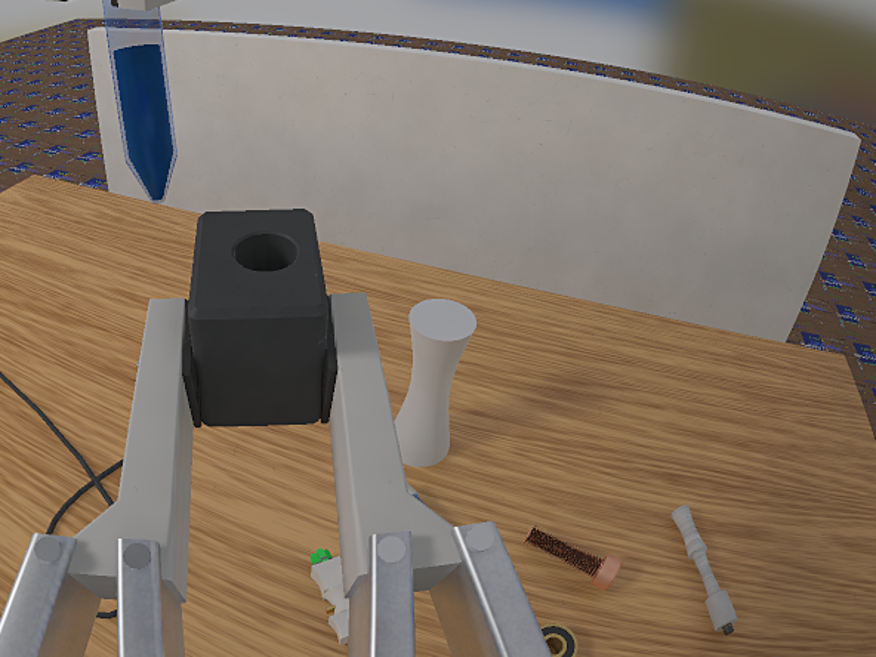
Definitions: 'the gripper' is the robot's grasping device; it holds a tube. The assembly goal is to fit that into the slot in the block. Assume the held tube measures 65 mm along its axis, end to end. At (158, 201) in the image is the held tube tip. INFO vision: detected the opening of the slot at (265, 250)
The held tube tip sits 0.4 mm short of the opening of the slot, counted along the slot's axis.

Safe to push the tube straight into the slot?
No. Tilt the tube's back end 2° to the right and 10° nearer to the camera, pivoting on its tip. Shift the tube 22.6 mm to the right and 22.0 mm nearer to the camera. Then push it straight in.
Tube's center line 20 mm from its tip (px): (146, 119)
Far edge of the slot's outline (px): (261, 232)
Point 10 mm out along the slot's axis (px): (264, 209)
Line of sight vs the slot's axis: 53°
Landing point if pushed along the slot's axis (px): (158, 202)
